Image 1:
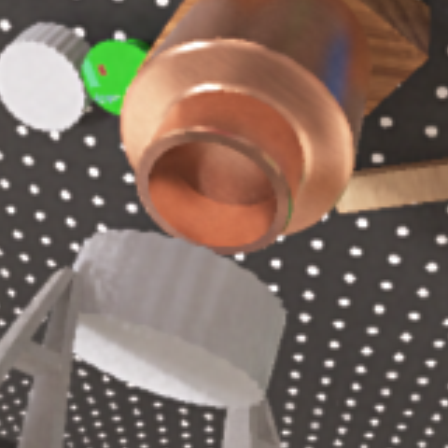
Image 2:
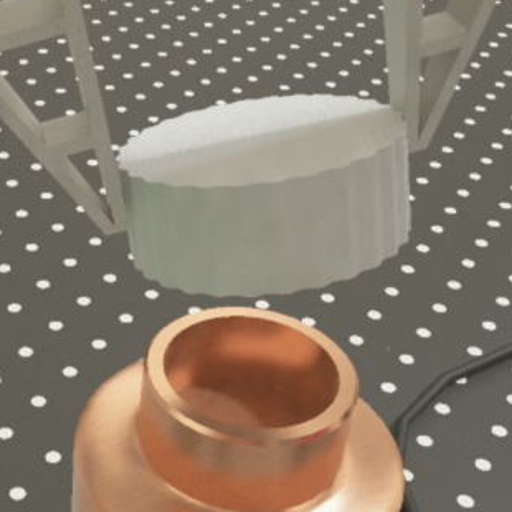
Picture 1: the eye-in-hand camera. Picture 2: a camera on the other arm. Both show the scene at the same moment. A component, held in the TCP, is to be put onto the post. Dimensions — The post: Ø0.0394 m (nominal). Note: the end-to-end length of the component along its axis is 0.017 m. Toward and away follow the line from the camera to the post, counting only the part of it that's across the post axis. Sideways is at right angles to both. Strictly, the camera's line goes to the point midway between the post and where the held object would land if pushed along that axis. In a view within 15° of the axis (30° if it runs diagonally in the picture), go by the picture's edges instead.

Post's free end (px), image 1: [211, 197]
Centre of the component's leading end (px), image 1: [181, 290]
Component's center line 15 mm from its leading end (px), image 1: [158, 355]
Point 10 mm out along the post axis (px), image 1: [199, 225]
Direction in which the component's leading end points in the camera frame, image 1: [0.21, -0.85, 0.48]
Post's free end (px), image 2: [250, 368]
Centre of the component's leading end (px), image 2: [267, 236]
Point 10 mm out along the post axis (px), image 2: [257, 325]
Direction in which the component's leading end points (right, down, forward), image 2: [0.17, 0.89, 0.42]
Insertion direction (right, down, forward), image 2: [-0.03, 0.80, 0.60]
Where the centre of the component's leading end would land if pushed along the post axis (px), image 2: [244, 372]
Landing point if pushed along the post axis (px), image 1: [218, 199]
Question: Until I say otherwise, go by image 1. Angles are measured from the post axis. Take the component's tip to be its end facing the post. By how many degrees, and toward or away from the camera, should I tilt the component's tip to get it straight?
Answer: 16 degrees, away from the camera.
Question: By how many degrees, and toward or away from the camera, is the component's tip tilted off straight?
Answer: 16 degrees, toward the camera.
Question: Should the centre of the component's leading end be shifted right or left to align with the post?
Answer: Left
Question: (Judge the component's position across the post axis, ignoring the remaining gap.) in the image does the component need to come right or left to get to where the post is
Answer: left
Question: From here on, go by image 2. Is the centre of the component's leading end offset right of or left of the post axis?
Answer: Left
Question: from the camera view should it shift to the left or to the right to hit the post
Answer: to the right
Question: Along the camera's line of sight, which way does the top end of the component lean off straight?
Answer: Away from the camera
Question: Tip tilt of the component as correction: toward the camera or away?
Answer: As correction, the tip should be tilted 8° away from the camera.
